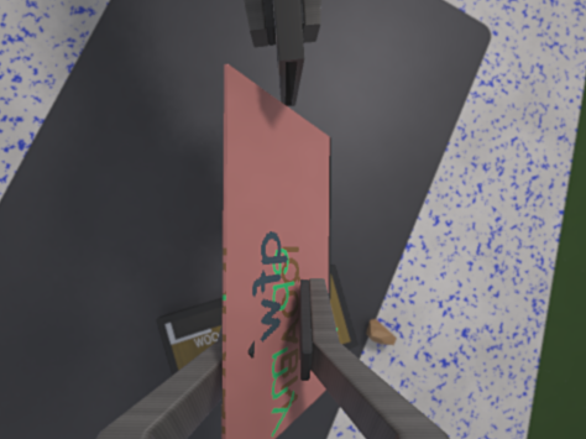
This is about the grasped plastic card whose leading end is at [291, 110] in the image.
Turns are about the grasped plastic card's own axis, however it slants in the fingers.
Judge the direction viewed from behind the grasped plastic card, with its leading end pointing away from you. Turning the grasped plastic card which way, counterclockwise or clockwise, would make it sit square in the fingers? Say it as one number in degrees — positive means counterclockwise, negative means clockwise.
-29.7
